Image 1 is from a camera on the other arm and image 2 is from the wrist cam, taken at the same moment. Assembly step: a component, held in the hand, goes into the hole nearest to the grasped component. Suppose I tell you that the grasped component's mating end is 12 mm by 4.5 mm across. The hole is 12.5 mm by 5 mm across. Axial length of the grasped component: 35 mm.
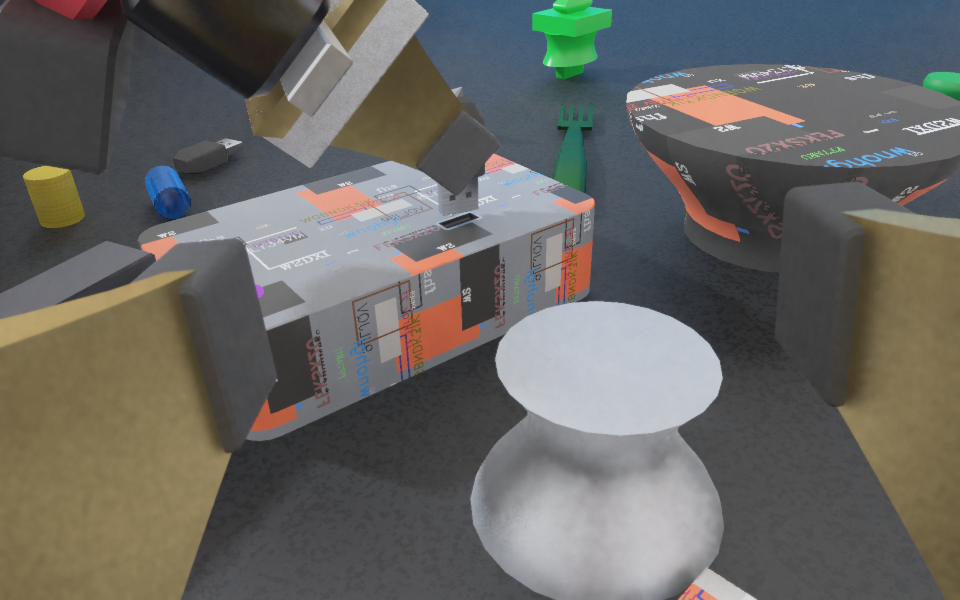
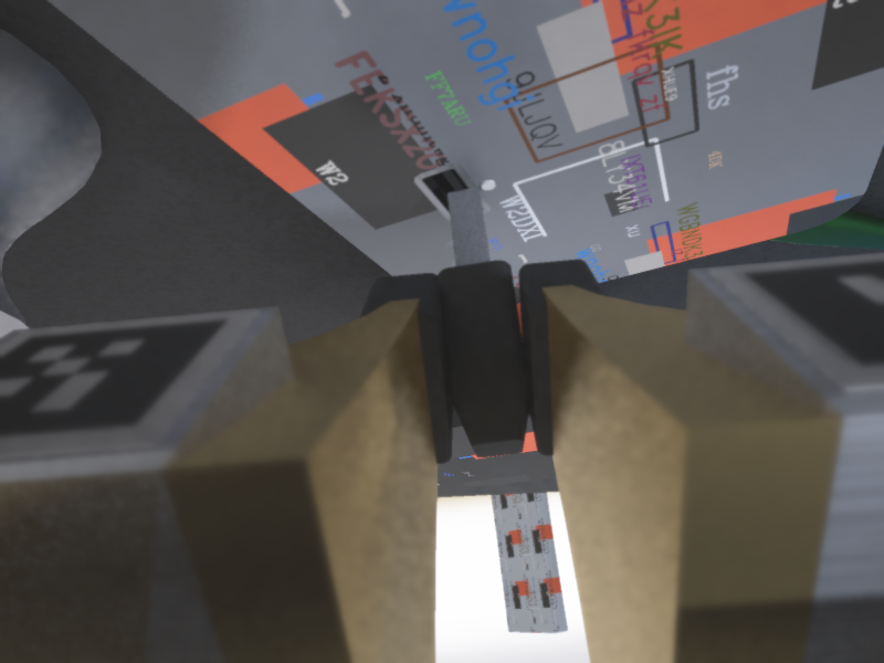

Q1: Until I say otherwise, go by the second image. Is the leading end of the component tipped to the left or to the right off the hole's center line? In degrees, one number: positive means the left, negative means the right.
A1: 0
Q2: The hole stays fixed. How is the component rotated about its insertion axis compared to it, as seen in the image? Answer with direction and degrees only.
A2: clockwise 16 degrees
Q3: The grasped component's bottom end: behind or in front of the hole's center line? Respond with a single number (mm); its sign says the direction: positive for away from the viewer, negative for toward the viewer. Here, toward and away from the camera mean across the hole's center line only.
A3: 1
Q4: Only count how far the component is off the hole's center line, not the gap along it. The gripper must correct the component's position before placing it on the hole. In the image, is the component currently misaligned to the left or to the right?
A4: To the right
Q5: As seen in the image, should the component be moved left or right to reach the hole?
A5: Left
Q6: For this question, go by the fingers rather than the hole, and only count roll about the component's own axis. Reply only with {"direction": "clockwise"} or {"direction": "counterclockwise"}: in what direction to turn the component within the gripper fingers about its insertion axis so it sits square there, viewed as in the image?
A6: {"direction": "clockwise"}
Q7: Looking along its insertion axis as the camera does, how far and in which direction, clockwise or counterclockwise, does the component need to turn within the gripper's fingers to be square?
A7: It needs to turn 3° clockwise in the fingers.
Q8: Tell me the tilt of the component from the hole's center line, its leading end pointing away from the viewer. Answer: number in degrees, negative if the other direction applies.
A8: 0
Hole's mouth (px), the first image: [459, 220]
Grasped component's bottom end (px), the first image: [458, 210]
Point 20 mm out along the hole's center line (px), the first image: [456, 159]
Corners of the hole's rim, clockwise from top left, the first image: [438, 223], [470, 212], [479, 217], [447, 228]
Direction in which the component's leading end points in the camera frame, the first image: [0.02, 0.85, 0.53]
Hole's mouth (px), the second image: [454, 194]
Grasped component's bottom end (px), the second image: [467, 211]
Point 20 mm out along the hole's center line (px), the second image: [470, 322]
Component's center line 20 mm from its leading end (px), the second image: [484, 340]
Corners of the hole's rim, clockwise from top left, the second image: [420, 178], [453, 167], [484, 209], [454, 218]
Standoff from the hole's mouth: 3 mm
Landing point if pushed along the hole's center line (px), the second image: [465, 195]
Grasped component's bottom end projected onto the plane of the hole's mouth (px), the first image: [459, 218]
